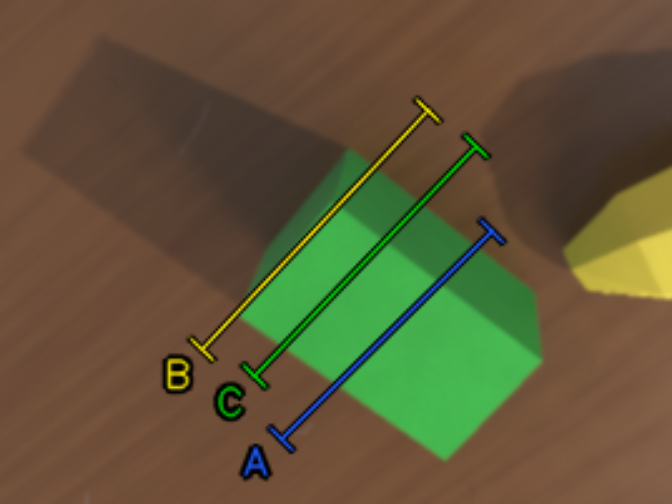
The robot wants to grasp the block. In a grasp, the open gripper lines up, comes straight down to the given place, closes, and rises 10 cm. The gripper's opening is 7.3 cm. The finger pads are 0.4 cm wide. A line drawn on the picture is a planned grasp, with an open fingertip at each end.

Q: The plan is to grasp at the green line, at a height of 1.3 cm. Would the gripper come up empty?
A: No.
